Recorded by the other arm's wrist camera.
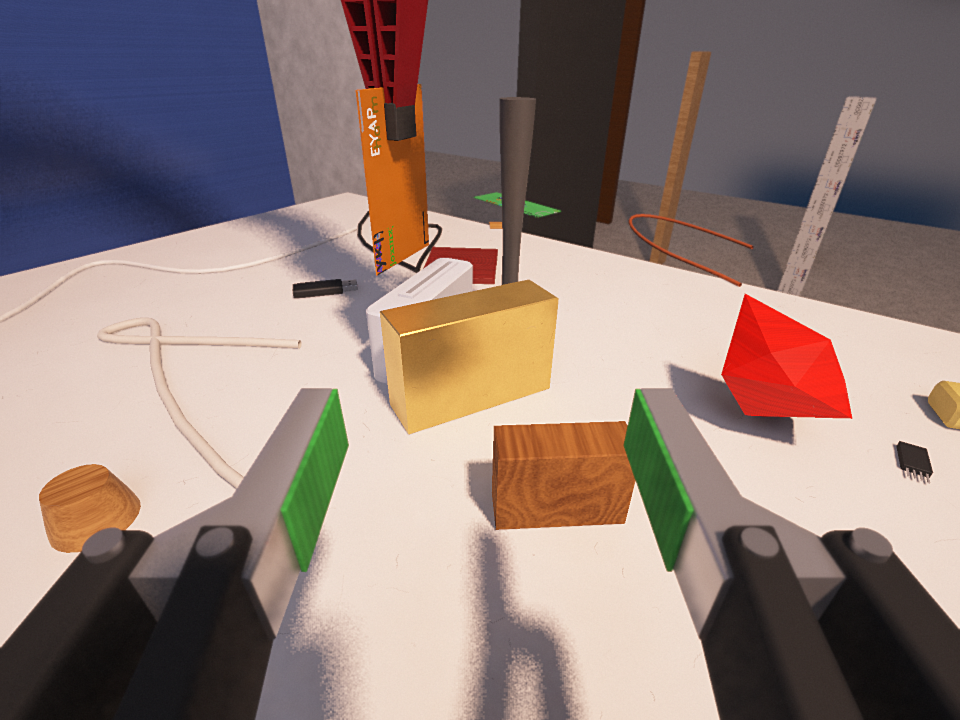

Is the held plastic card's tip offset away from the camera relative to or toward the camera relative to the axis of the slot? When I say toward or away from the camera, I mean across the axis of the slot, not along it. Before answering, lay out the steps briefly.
Tip at (404, 259), slot at (430, 276)
Gap along the axis ≈ 19.3 mm
Pushed straight in, it lands at (407, 290)
Its miss has a component of 13.3 px toward the camera
Scale that way ≈ 0.65 px/mm
Offset = 13.3 / 0.65 = 20.5 mm
So: Toward

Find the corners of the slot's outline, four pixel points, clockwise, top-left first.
(405, 292), (448, 261), (452, 261), (410, 293)

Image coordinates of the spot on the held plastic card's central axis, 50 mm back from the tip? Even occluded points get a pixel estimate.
(397, 166)

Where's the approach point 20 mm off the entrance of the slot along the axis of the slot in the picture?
(429, 245)

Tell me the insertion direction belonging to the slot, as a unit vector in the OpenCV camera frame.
[-0.01, 0.85, 0.53]

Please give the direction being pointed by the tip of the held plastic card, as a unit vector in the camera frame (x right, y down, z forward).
[-0.01, 0.85, 0.53]

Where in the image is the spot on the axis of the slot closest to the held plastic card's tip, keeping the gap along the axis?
(429, 246)
